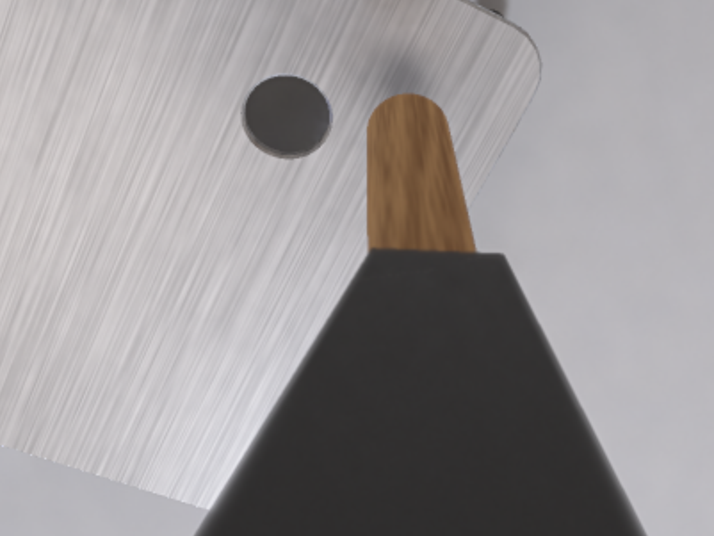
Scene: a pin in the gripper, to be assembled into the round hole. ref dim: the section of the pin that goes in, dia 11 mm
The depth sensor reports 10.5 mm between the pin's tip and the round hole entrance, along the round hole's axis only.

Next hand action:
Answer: Shift the pin 16.6 mm left and 2.6 mm away from the camera. Then guide it straight in.
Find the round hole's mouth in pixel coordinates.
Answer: (287, 117)
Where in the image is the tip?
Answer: (408, 132)
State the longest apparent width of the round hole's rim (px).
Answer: 86 px
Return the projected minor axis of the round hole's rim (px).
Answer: 79 px
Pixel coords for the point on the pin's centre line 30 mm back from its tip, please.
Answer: (419, 234)
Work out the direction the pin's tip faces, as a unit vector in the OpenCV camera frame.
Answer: [-0.09, -0.44, 0.90]
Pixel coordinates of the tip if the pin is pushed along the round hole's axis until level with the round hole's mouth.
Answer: (404, 106)
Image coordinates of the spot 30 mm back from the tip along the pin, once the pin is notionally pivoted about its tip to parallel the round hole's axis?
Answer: (420, 234)
